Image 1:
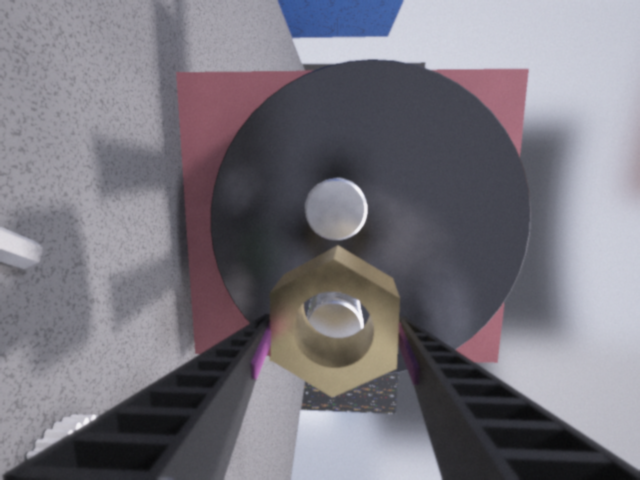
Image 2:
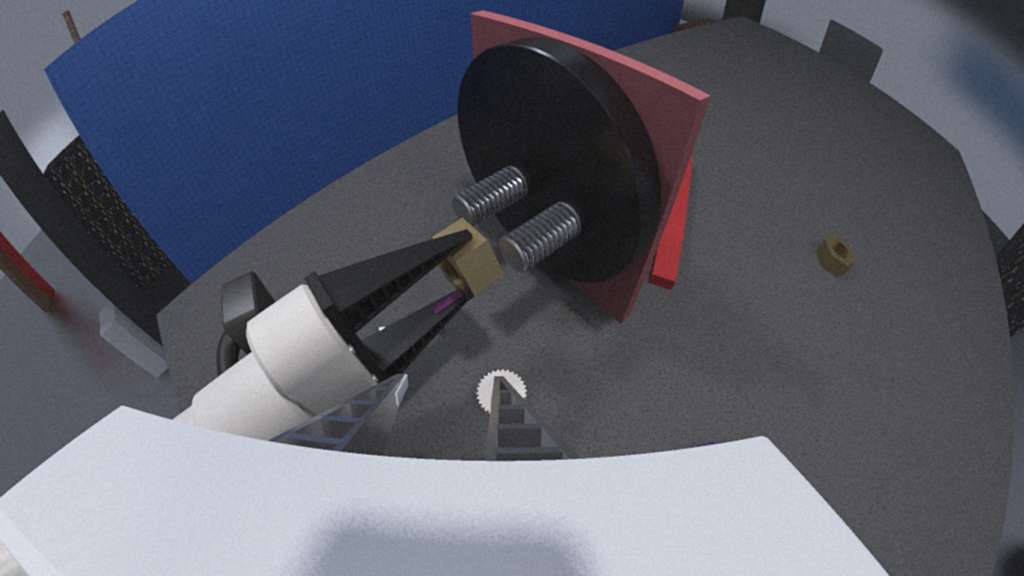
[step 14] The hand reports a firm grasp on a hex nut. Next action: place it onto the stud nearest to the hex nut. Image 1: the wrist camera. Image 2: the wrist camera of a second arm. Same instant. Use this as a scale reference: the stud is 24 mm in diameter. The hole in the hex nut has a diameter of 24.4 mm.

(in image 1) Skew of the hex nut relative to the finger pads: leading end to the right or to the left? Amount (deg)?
3 degrees right
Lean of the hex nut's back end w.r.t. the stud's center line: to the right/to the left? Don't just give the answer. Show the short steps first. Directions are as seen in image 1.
Leading end at [337, 305]
20 mm back along its center line: [333, 330]
If it were straight, that would be at [337, 330]
The difference has a component of 4.0 px to the left
At about 3.32 px/mm, that's 4.0 / 3.32 = 1.2 mm
Its back end leans asin(1.2 / 20) = 3° that way, so its leading end points to the right
Answer: Left
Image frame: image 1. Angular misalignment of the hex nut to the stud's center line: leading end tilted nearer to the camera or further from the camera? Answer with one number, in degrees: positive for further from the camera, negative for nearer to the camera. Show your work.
Leading end at [337, 305]
20 mm back along its center line: [333, 330]
If it were straight, that would be at [337, 330]
The difference has a component of 0.1 px nearer to the camera
At about 3.1 px/mm, that's 0.1 / 3.1 = 0.0 mm
Its back end leans asin(0.0 / 20) = 0° that way
Answer: 0
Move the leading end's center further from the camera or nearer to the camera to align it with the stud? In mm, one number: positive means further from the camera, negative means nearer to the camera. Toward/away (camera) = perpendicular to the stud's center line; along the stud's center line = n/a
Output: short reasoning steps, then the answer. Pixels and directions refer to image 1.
Image 1: leading end at [337, 305], stud at [334, 329]
Image 2: leading end at [479, 250], stud at [511, 255]
Let g be the gap along the axis, d the offset away from image 1's camera, and s the offset to the right in image 1
s ≈ 0.9 mm
In image 1 it looks -8.1 mm out along the axis: 0.42 g + 0.91 d - 0.01 s = -8.1
In image 2 it looks 13.3 mm out along the axis: 0.91 g - 0.22 d - 0.34 s = 13.3
Solving: g = 11.5 mm, d = -14.2 mm
Answer: 14.2
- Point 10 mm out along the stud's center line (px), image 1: [334, 340]
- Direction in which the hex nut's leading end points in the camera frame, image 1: [0.11, -0.18, 0.98]
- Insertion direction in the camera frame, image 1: [0.05, -0.18, 0.98]
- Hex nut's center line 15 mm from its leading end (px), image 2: [458, 265]
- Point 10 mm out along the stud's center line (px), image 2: [497, 265]
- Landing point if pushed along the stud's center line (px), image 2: [495, 240]
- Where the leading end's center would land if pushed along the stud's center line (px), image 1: [336, 295]
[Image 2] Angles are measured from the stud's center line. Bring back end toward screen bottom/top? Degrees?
Toward screen top, 2°
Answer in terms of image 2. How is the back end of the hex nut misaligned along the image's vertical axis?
Tilted down
